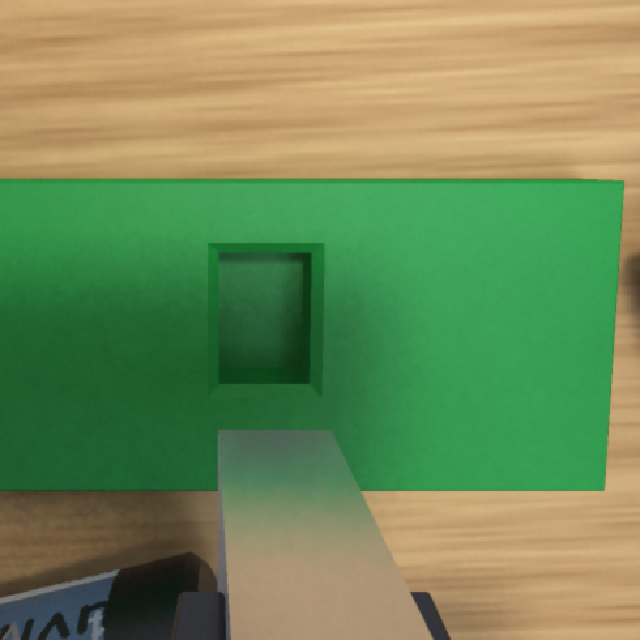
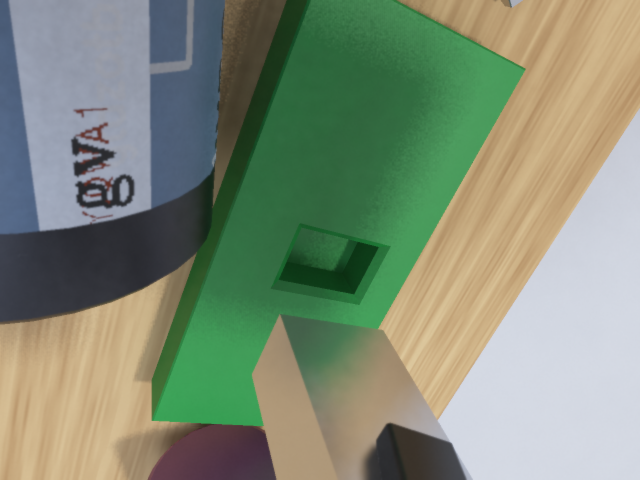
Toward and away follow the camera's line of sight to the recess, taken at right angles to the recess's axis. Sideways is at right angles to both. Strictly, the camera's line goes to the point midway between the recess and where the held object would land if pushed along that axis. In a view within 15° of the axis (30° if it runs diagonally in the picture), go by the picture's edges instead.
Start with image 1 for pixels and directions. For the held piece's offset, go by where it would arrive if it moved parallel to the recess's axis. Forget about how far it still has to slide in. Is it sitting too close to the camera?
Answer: No
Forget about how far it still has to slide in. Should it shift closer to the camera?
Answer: Yes
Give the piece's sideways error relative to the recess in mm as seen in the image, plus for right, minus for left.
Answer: -6.6 mm
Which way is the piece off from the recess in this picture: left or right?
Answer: left
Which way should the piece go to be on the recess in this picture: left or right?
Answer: right
